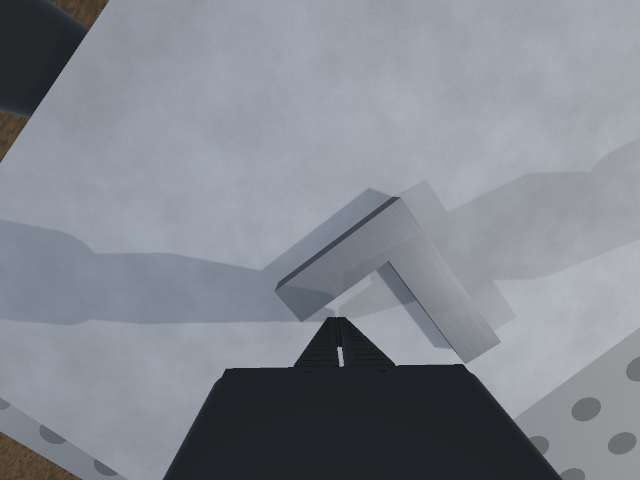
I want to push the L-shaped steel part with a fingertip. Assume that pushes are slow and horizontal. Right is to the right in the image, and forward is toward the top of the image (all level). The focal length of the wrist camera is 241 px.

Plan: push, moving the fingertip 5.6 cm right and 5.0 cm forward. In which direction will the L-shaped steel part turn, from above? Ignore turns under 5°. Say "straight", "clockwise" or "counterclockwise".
straight

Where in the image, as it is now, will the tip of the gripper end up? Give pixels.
(422, 252)

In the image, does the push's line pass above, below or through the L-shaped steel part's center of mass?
Through it
